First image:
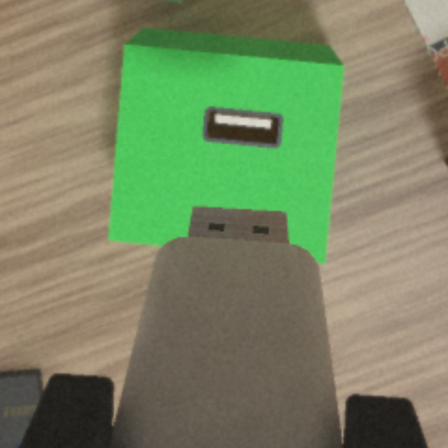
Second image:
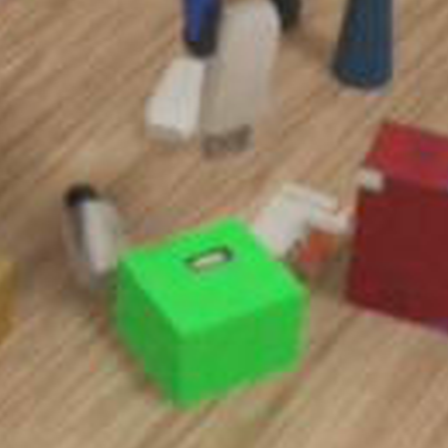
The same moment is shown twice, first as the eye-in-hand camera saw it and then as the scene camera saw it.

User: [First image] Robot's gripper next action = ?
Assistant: Swing the held USB connector's back end 7° toward the top of the picture, pivoting on its leading end. Roll it 3° clockwise, as seen from its back end. Move the held USB connector 3.3 mm toward the top of the picture. Then slide it straight in.

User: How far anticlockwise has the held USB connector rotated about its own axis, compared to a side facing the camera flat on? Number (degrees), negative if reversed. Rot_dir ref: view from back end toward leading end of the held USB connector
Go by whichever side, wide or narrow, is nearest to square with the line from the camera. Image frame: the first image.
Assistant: +1

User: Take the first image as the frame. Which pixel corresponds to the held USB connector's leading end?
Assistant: (238, 224)

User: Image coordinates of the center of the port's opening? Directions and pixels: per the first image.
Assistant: (242, 127)

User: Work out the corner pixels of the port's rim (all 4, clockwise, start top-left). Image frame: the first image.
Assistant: (208, 110), (279, 117), (276, 144), (206, 137)

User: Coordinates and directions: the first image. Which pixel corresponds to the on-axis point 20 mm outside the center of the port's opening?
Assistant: (241, 158)

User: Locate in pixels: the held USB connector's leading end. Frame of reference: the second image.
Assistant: (224, 151)

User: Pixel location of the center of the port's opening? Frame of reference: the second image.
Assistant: (209, 259)

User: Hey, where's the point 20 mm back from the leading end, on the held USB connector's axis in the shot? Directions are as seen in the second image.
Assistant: (233, 94)

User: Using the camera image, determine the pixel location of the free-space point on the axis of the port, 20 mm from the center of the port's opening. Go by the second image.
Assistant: (213, 201)

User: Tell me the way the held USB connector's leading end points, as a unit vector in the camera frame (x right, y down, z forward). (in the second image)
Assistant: [-0.05, 0.79, 0.61]

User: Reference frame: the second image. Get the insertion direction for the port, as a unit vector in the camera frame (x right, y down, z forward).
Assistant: [0.00, 0.86, 0.52]

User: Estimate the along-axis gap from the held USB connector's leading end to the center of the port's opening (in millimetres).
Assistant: 39.2

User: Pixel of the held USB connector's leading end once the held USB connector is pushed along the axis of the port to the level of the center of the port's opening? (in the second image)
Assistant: (216, 266)

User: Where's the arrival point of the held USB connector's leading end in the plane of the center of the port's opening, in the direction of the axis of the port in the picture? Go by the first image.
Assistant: (241, 146)

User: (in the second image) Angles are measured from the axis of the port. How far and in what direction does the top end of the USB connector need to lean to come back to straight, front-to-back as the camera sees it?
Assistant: 6° away from the camera
